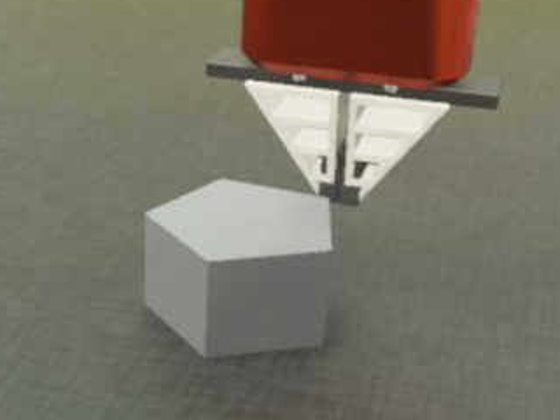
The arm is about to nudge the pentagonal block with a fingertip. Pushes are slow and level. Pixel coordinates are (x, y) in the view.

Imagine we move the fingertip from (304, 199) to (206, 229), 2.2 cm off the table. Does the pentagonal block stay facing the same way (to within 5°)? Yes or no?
No
